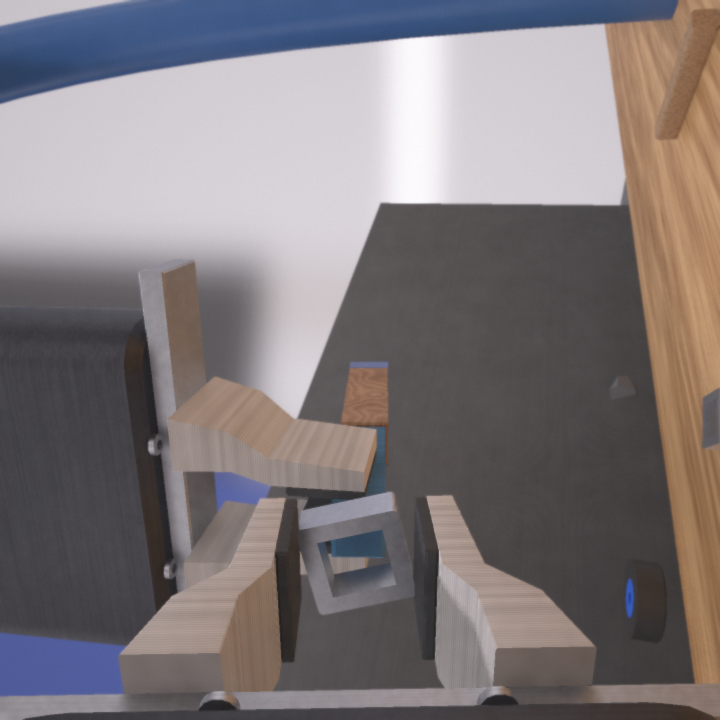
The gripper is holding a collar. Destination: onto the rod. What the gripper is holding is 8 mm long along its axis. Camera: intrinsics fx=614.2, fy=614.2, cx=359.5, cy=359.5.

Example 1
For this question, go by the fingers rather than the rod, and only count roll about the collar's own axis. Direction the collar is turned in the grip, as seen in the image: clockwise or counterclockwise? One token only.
counterclockwise

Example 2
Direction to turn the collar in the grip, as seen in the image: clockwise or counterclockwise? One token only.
clockwise

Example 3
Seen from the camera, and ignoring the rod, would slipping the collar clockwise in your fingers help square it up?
Yes

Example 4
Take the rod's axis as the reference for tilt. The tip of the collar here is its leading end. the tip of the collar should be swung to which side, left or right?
right

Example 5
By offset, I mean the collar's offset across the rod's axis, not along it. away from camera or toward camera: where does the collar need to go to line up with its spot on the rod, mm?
away from camera, 2.6 mm

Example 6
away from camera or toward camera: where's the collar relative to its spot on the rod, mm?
toward camera, 2.6 mm

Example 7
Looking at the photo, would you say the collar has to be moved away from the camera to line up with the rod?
Yes

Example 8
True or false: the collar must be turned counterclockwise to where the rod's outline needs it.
False
